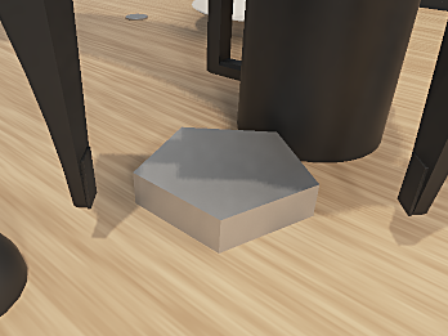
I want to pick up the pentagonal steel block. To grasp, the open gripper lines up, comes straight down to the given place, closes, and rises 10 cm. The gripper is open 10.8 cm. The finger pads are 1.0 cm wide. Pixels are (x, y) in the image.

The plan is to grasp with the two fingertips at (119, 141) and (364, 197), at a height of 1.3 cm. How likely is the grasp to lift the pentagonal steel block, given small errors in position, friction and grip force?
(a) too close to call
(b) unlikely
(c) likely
a
